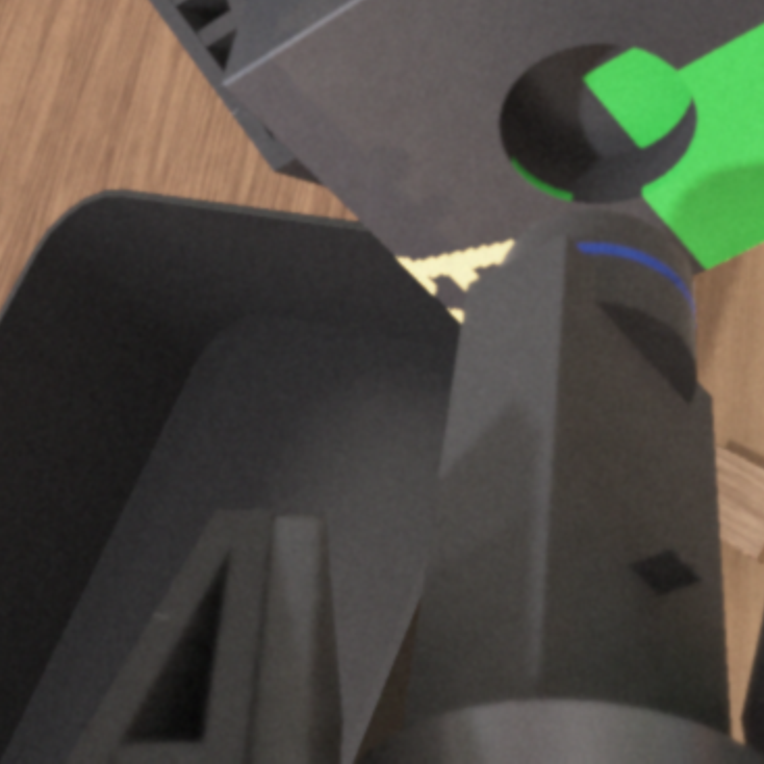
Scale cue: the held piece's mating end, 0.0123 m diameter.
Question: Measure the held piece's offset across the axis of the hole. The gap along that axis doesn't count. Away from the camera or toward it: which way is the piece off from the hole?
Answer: away
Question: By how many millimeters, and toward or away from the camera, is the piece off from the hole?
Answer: 3.9 mm away from the camera.
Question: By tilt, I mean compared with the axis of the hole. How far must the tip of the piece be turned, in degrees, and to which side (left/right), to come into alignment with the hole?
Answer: 2.0 degrees, left
